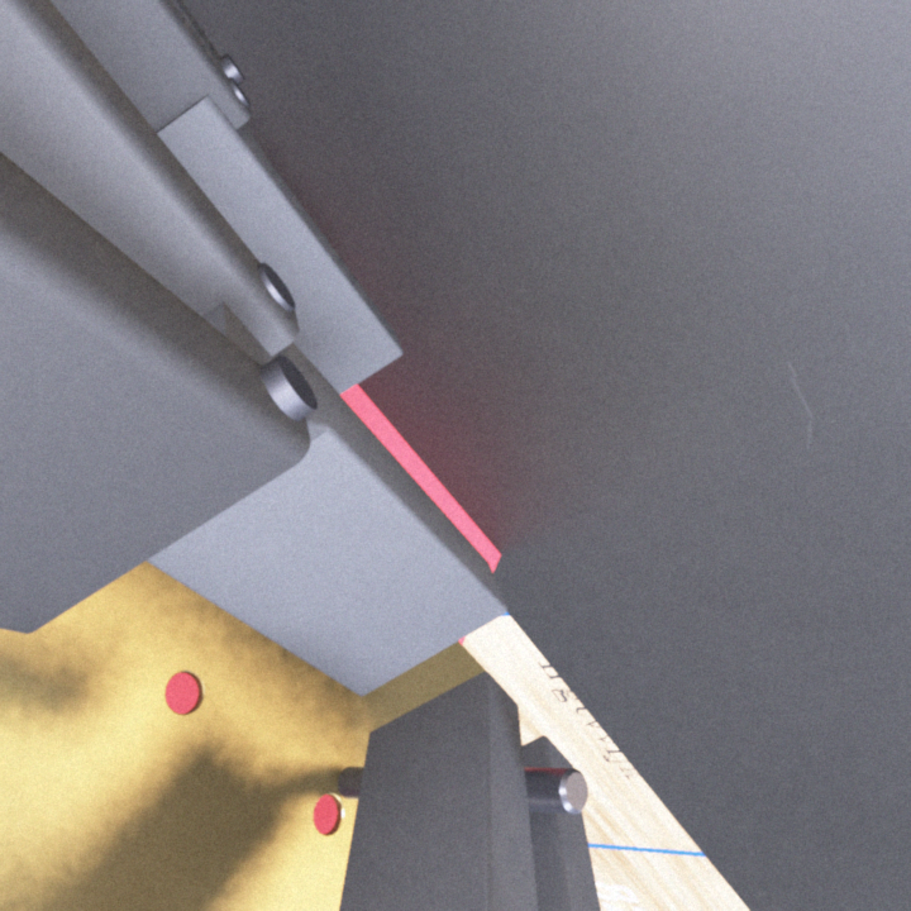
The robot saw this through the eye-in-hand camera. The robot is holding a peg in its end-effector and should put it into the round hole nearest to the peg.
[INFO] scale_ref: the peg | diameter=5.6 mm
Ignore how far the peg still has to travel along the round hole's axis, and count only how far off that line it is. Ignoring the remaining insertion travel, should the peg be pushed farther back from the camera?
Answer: No.
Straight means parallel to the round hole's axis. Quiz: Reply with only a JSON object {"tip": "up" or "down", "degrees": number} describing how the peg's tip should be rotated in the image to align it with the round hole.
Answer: {"tip": "down", "degrees": 2}
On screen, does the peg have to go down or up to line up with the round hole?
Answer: Down
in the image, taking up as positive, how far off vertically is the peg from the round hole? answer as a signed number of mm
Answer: +5 mm
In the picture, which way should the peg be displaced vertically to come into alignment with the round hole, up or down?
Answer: Down
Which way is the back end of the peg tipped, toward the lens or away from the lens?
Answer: Toward the lens
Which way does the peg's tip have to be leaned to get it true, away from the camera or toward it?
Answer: Toward
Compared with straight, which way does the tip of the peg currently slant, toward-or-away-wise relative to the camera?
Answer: Away from the camera
